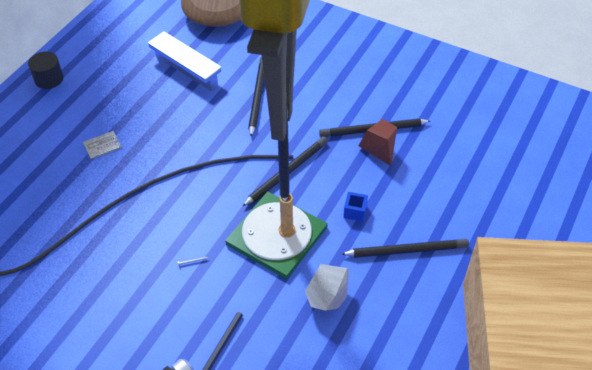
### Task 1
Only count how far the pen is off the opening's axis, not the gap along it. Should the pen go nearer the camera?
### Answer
No

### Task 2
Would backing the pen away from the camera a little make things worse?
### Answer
No
